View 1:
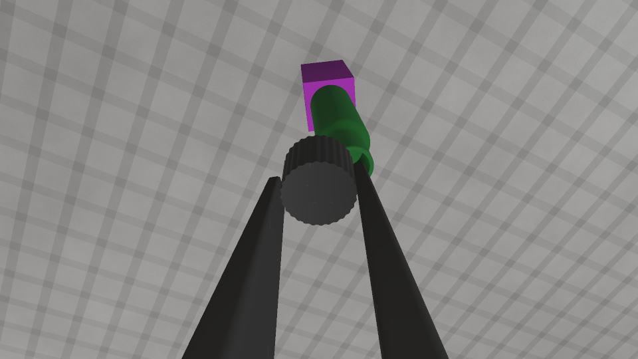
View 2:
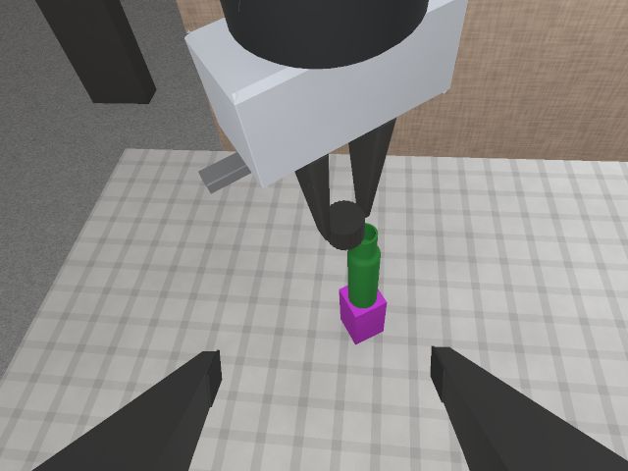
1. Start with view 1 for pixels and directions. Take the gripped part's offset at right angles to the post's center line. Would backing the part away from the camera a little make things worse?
No
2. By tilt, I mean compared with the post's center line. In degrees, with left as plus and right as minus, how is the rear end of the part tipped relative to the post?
+5°
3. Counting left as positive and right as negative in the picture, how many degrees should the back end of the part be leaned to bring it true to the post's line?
-5°
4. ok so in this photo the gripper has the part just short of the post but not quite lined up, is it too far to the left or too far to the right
too far to the left
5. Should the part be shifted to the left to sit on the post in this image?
No
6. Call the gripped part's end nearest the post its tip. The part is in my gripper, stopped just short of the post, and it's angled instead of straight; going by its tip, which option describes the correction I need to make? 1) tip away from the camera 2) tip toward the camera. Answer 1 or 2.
1
